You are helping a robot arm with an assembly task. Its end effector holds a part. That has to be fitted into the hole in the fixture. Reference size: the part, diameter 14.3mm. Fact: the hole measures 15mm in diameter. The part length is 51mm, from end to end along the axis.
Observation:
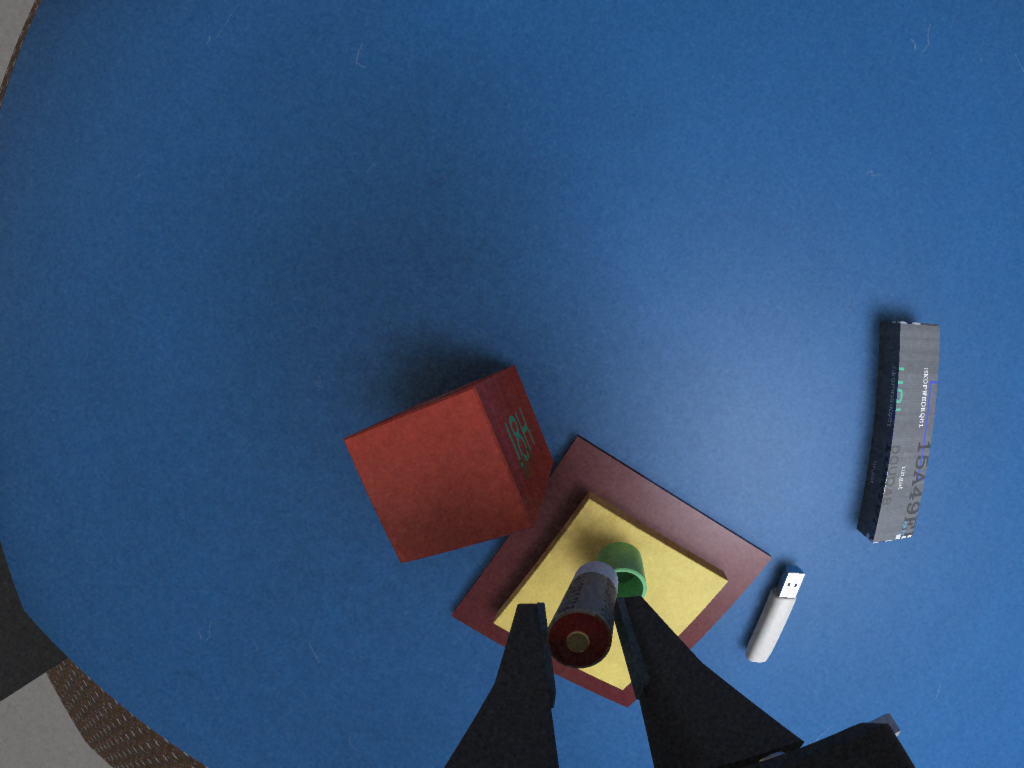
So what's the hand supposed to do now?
Tilt the part's back end 3° right and 17° away from the camera, pivoting on its tip. Move the part 8.2 mm right and 8.1 mm away from the camera. Then push it straight in.
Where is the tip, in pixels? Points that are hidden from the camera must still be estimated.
(595, 582)
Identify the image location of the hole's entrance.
(621, 590)
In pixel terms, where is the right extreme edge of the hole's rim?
(643, 588)
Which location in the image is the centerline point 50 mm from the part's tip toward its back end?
(578, 640)
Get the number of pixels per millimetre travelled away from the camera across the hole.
2.4
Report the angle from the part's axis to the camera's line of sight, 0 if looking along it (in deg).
15°
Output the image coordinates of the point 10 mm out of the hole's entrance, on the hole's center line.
(622, 607)
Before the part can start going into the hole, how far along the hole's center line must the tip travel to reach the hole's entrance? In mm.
6.7 mm
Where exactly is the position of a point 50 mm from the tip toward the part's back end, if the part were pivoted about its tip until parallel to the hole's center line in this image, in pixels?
(592, 693)
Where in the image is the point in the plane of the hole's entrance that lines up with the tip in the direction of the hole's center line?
(595, 571)
